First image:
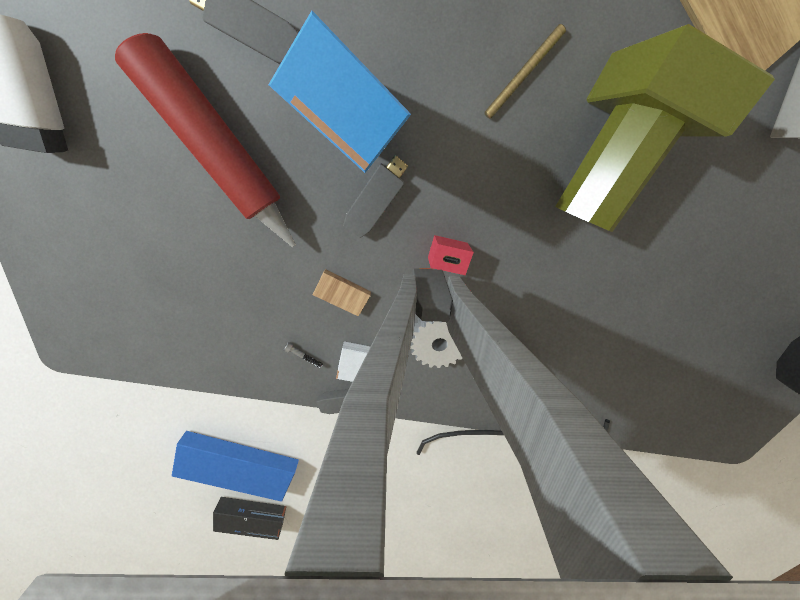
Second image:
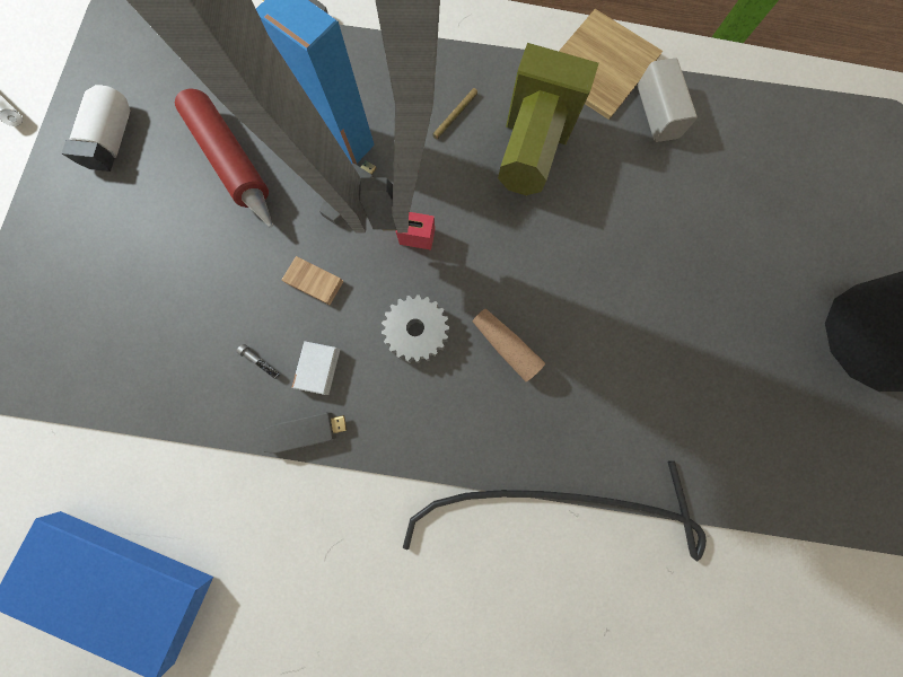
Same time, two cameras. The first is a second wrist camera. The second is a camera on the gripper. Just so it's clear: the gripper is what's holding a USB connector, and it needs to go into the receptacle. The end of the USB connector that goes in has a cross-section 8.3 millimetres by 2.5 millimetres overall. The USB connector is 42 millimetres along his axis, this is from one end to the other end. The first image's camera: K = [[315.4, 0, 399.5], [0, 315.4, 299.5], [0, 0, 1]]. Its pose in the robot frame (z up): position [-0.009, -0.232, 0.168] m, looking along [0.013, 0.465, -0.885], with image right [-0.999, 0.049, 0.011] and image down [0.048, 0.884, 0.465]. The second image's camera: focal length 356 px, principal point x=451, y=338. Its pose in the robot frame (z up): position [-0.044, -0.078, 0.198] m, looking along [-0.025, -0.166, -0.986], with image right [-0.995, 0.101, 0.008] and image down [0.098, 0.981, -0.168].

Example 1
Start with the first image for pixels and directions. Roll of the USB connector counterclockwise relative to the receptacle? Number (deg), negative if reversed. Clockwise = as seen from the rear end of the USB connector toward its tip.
10
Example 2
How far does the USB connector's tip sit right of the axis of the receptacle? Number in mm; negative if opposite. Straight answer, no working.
-14.1
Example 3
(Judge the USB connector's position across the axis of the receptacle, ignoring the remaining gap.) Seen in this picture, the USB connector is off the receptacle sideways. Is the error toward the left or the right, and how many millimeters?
Toward the left, 14.1 mm
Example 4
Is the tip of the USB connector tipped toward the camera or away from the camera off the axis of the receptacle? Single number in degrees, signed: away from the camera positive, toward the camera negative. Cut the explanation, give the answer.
-2
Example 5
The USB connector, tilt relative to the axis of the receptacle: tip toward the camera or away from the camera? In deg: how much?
toward, 2 deg
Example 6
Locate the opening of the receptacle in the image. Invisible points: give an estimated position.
x=451, y=260
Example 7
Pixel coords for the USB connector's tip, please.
x=425, y=270
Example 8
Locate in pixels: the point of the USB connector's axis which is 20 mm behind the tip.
x=429, y=288
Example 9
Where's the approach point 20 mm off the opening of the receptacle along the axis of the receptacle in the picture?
x=458, y=275
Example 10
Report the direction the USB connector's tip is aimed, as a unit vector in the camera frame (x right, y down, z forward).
[-0.02, -0.50, 0.87]
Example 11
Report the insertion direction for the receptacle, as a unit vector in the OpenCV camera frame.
[-0.01, -0.47, 0.89]
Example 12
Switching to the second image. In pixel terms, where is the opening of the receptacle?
x=414, y=224
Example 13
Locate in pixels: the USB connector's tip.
x=389, y=228
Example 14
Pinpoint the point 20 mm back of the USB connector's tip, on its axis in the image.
x=382, y=210
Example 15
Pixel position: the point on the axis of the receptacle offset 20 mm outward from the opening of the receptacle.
x=411, y=204
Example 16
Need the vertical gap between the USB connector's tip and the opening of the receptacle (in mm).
3.6 mm
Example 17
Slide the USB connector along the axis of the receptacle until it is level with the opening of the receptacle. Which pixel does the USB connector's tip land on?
x=390, y=231
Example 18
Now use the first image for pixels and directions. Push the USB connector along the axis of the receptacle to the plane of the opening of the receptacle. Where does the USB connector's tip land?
x=425, y=267
